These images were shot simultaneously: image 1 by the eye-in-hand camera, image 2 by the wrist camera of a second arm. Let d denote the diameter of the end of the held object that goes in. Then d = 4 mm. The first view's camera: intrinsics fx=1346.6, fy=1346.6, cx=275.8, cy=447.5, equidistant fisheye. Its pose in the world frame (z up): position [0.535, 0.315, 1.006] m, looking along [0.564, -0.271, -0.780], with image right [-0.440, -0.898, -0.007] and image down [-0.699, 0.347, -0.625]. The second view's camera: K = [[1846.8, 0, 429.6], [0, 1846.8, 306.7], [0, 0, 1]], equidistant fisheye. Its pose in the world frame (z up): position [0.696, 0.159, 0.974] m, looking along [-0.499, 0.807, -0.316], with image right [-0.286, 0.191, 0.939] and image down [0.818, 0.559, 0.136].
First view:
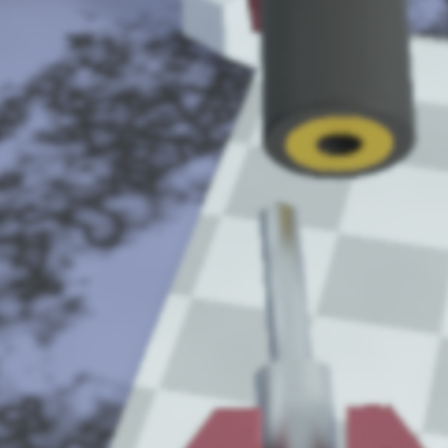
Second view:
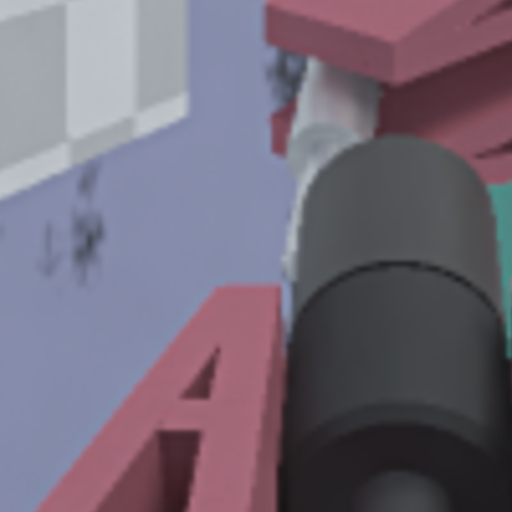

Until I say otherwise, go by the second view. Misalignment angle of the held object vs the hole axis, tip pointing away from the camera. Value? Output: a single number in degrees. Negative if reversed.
+4
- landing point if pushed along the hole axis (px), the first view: (278, 183)
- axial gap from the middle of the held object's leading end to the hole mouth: 3.0 mm
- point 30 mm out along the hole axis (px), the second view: (395, 64)
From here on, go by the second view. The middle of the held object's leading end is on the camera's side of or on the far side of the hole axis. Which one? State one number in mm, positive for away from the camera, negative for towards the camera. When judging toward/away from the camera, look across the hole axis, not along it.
+6.5
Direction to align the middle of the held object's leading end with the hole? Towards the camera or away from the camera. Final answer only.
towards
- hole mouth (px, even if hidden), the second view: (397, 222)
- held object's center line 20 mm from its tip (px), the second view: (330, 147)
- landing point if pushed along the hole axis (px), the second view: (304, 293)
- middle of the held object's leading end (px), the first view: (278, 209)
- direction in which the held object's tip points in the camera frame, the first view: [-0.07, -0.93, 0.37]
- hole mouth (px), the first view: (339, 144)
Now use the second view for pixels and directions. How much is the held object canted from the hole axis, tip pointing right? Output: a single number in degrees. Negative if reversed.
-4
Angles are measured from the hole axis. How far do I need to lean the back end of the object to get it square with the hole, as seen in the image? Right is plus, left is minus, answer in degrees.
-4°
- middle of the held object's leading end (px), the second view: (305, 274)
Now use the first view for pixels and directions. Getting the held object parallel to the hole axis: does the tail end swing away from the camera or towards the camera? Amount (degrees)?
4° away
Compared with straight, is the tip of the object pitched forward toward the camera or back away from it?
The tip is pitched back away from the camera.
